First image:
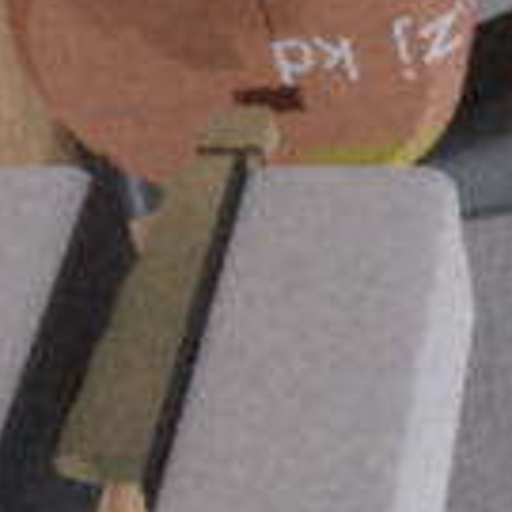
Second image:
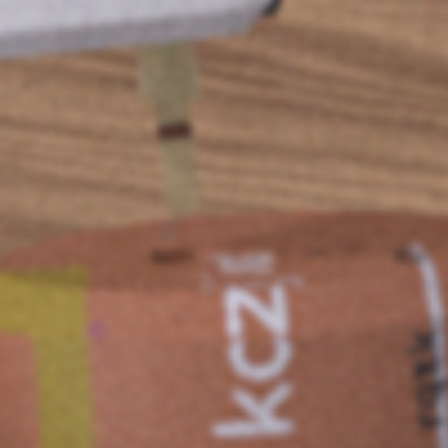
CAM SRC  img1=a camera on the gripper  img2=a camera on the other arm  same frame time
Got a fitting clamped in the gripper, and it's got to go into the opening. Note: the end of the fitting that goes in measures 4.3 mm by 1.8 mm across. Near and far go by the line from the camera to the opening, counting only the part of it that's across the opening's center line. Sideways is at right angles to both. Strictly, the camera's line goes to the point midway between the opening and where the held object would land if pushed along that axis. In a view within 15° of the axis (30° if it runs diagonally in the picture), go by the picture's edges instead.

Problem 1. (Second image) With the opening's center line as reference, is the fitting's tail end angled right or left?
left
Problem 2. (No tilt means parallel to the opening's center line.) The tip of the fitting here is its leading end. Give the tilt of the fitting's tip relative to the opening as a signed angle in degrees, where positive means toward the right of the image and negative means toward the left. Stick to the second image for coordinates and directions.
+4°
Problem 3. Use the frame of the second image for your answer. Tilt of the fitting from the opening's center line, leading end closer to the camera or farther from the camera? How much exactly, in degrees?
5° closer
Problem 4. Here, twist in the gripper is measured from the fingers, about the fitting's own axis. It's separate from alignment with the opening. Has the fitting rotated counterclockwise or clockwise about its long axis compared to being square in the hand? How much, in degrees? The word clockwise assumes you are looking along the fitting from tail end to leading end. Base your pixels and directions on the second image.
5° counterclockwise
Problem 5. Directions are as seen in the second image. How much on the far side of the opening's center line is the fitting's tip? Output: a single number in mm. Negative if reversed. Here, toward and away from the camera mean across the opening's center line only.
0.6
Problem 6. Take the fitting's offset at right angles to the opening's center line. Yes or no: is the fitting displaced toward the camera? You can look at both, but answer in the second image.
No
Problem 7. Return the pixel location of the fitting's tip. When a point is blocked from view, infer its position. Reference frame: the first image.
[249, 113]
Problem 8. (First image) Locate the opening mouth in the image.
[268, 100]
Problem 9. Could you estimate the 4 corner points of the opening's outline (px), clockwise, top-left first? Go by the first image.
[229, 89], [299, 85], [307, 111], [237, 115]
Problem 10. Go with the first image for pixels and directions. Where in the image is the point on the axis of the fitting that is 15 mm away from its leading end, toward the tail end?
[181, 282]
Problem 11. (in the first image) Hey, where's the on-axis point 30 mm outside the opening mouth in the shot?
[163, 436]
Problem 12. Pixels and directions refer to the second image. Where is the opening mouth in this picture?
[173, 256]
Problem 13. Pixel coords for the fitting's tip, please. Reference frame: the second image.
[185, 211]
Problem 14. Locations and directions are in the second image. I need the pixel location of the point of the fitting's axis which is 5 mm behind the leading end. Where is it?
[173, 119]
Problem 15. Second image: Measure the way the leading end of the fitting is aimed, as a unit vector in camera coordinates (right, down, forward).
[0.13, 0.99, -0.07]
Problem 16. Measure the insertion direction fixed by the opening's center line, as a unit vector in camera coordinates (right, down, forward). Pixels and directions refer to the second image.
[0.07, 1.00, 0.03]
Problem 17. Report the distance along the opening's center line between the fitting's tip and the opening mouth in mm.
2.3 mm
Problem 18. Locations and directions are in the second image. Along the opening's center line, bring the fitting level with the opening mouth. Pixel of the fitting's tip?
[188, 253]
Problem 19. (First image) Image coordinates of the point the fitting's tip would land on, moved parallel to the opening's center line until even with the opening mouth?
[256, 91]
